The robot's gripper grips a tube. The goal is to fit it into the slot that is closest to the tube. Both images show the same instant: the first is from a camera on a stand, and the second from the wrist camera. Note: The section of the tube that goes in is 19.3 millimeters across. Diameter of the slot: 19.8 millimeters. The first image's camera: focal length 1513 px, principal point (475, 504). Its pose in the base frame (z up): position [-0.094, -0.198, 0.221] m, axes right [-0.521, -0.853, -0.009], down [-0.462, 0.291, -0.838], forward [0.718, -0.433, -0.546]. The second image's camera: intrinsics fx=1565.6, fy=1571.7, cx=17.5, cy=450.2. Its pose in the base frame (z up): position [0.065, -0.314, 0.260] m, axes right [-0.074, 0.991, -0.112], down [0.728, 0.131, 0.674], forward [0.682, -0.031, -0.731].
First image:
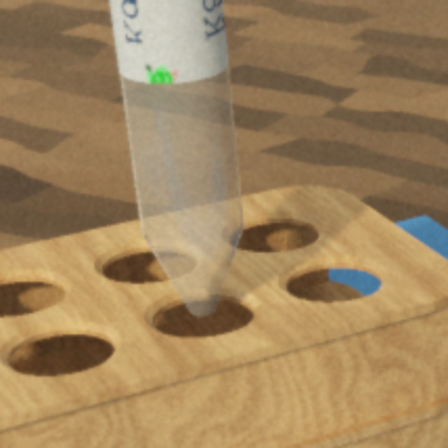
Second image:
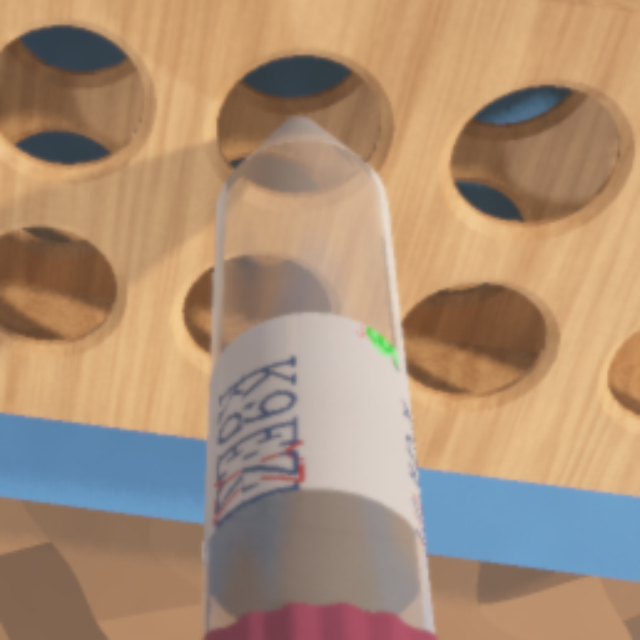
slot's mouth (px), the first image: (202, 311)
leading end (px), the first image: (202, 310)
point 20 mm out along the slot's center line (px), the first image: (191, 215)
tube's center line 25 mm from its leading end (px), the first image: (188, 189)
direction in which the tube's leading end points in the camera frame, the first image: [0.01, 0.84, 0.55]
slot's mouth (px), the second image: (298, 133)
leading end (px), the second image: (298, 134)
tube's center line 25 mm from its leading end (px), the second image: (302, 254)
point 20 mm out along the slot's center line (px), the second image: (301, 228)
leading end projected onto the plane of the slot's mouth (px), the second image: (298, 133)
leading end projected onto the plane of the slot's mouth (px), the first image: (202, 311)
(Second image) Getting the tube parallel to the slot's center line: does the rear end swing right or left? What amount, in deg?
0.0°
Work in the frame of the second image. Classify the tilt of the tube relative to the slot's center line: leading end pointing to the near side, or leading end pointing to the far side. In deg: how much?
0.0°
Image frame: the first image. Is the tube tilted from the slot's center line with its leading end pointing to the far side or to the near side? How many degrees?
0.0°
